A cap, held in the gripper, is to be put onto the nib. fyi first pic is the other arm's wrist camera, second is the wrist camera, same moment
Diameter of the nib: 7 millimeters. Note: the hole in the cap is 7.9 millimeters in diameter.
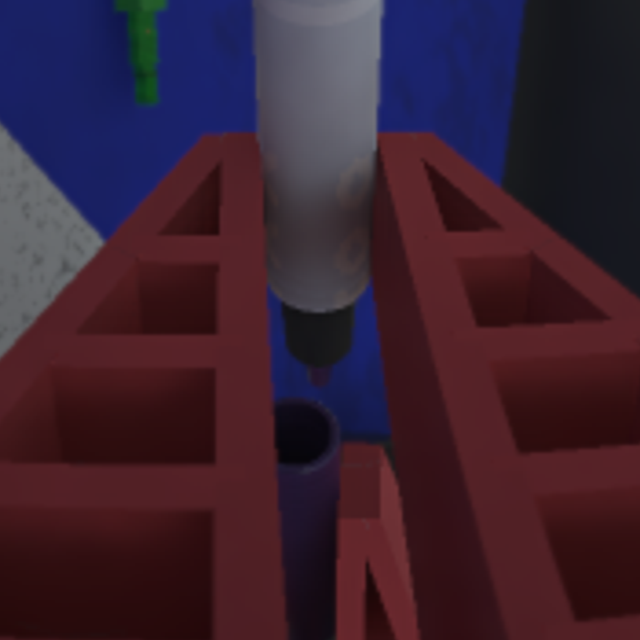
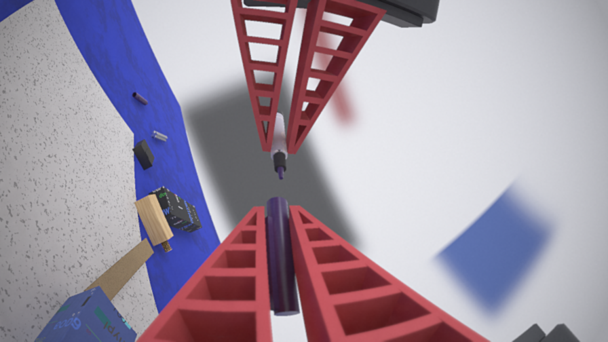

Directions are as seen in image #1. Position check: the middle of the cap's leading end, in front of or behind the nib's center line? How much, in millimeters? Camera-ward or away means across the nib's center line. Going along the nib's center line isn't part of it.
Behind, 2 mm
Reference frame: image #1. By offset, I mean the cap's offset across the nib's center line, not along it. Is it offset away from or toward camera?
Away
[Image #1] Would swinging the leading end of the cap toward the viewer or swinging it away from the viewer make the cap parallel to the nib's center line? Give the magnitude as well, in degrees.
Away, 1°
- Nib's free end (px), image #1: [319, 378]
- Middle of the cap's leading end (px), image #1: [294, 433]
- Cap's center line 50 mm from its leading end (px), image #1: [304, 612]
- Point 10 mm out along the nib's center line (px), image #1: [320, 432]
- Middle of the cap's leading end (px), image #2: [276, 202]
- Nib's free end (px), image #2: [281, 178]
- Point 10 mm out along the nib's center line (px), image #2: [282, 193]
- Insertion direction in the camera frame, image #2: [-0.13, -0.70, 0.70]
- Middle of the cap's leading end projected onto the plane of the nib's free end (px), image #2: [275, 181]
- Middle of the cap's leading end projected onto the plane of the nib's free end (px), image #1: [290, 360]
